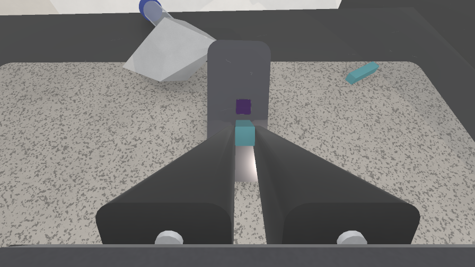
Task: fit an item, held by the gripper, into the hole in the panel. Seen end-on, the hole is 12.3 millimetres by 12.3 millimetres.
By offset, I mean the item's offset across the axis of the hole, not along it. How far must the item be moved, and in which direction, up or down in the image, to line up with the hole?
15.5 mm up

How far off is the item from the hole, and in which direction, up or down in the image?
15.5 mm down

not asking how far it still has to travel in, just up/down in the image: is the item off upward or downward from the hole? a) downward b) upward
a
